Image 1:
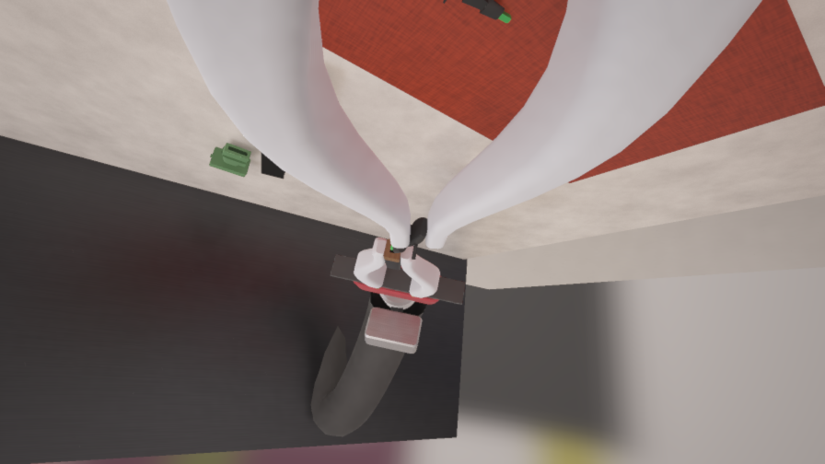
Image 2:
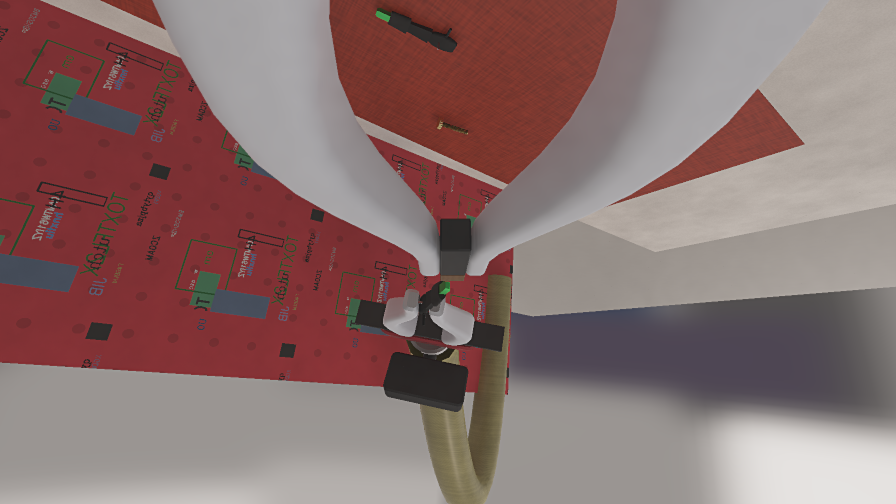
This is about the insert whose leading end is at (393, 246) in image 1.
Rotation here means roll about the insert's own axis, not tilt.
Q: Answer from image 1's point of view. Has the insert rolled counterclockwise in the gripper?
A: no
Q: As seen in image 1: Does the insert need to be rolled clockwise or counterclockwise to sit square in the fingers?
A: counterclockwise
